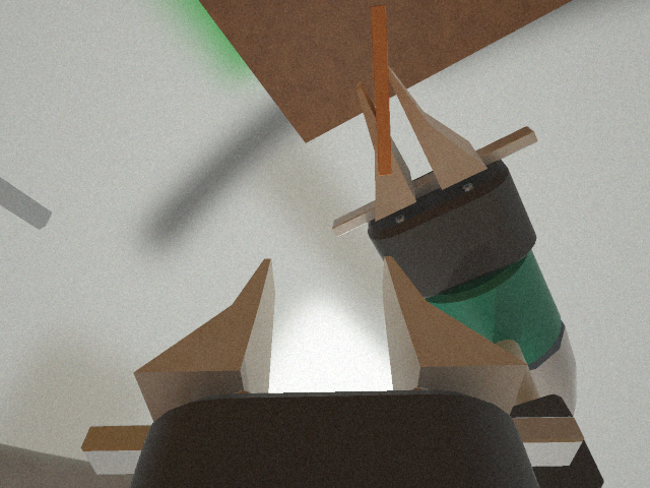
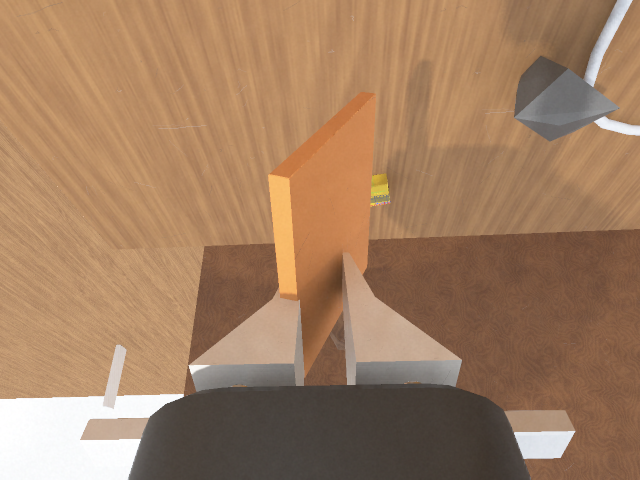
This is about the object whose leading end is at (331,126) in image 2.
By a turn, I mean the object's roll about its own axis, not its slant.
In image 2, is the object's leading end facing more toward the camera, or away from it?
toward

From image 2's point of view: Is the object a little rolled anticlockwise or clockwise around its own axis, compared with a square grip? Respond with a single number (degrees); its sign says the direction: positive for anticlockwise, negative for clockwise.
-24
